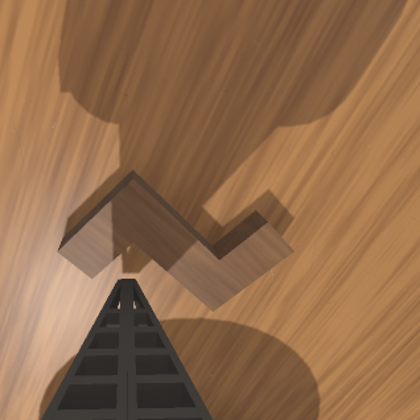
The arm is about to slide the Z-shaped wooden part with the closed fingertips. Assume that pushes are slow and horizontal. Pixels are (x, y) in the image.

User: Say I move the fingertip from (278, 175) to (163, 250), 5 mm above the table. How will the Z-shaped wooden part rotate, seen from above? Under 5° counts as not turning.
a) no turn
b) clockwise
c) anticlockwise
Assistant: a
